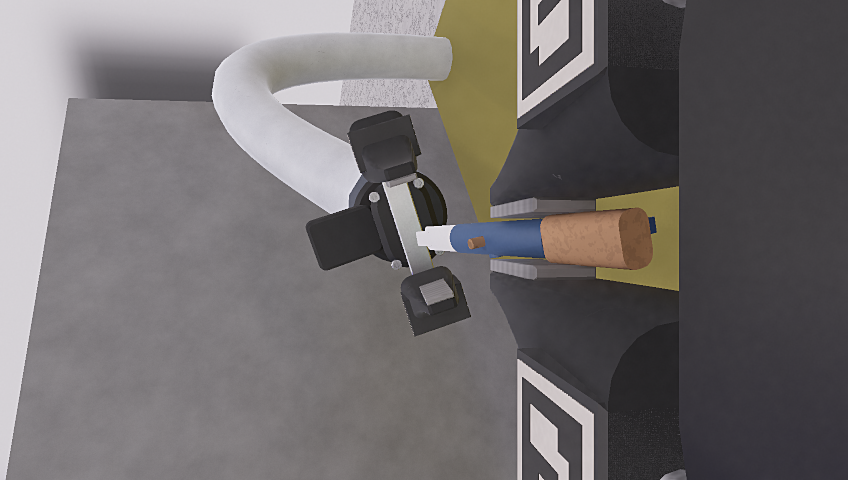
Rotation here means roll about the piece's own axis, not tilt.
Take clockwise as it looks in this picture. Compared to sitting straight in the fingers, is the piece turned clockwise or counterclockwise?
Counterclockwise
